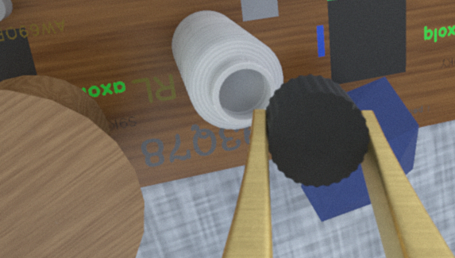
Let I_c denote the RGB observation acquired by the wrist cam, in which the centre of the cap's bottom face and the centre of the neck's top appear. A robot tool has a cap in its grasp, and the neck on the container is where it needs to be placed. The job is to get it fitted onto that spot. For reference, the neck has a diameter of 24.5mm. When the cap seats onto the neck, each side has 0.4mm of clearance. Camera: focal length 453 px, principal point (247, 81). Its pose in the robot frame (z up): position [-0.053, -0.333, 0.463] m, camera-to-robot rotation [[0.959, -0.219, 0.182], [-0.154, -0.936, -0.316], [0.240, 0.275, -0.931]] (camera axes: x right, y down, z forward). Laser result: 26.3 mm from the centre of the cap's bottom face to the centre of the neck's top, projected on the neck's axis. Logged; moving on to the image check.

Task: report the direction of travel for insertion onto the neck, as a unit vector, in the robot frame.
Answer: [0.00, 0.00, -1.00]

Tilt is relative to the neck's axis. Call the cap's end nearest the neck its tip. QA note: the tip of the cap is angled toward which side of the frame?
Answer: Right

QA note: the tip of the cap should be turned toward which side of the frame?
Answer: Left

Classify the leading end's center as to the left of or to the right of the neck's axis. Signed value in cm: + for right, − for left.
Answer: 1.52

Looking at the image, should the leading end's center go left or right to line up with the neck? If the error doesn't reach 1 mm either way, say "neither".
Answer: Left

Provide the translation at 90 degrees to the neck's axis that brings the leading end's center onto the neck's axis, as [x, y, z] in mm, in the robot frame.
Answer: [-14.9, 3.0, 0.0]

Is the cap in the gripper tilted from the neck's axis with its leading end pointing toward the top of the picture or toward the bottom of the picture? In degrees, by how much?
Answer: 2.2 deg down

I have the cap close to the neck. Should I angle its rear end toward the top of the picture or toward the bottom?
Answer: Bottom

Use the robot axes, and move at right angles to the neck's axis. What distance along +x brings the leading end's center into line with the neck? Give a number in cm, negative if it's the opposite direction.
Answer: -1.49

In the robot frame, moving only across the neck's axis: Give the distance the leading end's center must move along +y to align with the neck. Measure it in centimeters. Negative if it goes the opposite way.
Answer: 0.30
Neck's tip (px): (245, 94)
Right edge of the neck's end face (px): (275, 92)
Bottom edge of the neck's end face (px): (245, 124)
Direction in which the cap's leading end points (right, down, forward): [0.00, -0.25, 0.97]
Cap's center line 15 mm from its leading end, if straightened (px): (327, 134)
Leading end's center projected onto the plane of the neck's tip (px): (283, 93)
